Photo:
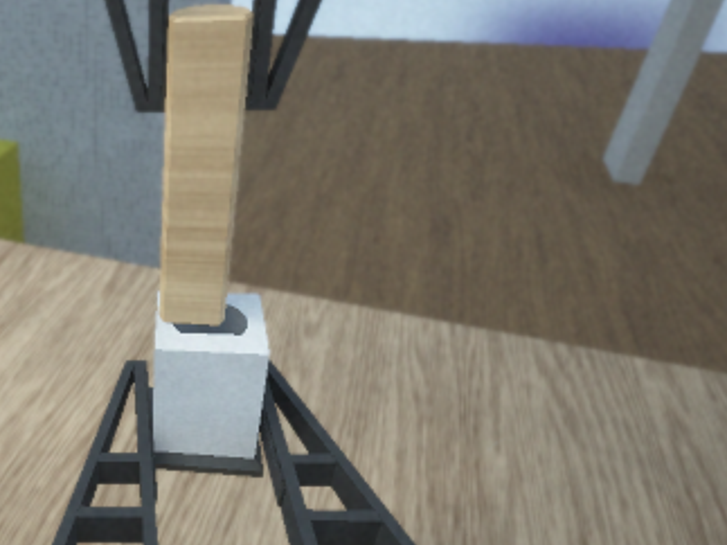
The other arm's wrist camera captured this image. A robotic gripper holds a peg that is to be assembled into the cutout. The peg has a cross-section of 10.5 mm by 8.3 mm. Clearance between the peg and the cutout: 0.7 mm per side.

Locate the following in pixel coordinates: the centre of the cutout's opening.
(209, 320)
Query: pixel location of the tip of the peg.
(191, 315)
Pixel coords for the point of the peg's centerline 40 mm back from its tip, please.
(207, 64)
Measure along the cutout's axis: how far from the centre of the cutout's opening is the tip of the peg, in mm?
0.1 mm
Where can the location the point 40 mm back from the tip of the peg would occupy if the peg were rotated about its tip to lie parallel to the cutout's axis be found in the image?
(207, 64)
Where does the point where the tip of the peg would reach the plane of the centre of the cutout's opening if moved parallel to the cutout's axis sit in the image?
(191, 316)
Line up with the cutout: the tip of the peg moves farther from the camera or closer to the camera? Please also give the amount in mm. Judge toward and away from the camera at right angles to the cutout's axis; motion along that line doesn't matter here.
closer, 0.9 mm
